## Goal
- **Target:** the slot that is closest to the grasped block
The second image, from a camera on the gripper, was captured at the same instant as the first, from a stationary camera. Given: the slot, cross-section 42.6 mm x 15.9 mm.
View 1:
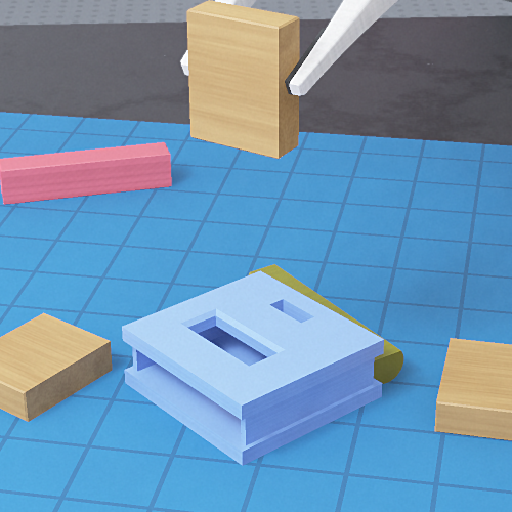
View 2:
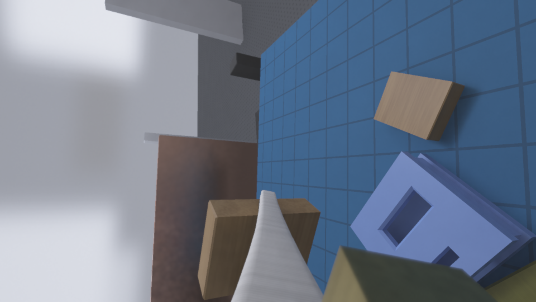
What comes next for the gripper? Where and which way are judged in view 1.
Twist the grasped block 18° clockwise, as seen from its rear end. Shift the grasped block 6.3 mm left and 4.1 mm closer to the camera. Then push it straight in.
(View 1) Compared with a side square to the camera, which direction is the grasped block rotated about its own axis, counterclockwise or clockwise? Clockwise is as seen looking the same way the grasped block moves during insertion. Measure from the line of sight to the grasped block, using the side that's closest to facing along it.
Clockwise
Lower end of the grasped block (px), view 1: (244, 142)
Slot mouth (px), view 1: (232, 336)
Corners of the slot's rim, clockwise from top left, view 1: (187, 323), (215, 311), (278, 349), (249, 362)
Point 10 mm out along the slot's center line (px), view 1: (231, 316)
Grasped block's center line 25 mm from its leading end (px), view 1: (243, 84)
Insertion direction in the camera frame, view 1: [0.01, 0.88, 0.47]
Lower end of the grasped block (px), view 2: (304, 239)
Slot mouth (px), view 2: (402, 219)
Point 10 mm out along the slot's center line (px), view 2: (393, 220)
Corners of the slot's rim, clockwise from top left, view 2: (411, 189), (430, 206), (394, 247), (380, 230)
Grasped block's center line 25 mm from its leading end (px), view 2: (263, 243)
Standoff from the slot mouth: 88.0 mm
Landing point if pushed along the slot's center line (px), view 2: (410, 228)
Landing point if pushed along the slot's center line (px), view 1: (246, 331)
